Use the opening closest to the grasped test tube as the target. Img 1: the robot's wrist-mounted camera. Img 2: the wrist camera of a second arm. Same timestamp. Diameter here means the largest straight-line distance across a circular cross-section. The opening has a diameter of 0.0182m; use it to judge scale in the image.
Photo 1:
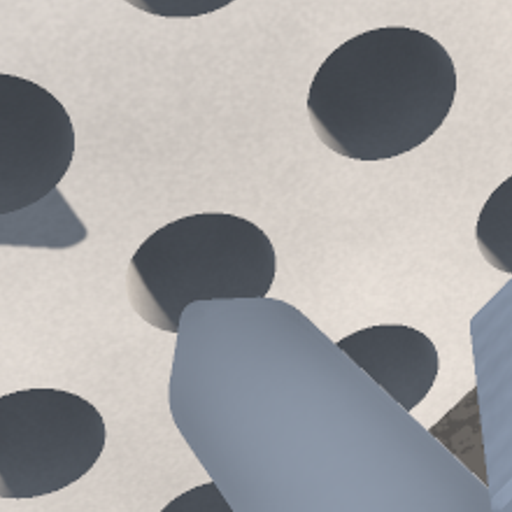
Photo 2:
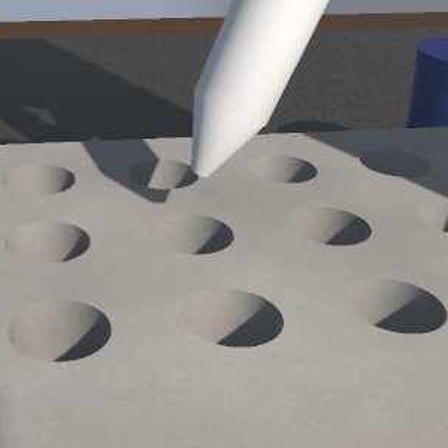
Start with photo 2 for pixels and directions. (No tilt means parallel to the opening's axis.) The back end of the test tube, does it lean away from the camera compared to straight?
Yes
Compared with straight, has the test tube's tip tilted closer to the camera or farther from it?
Closer to the camera.
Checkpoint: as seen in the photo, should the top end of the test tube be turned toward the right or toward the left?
left
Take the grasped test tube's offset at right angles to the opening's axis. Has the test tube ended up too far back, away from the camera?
Yes
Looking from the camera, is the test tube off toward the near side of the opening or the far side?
Far side
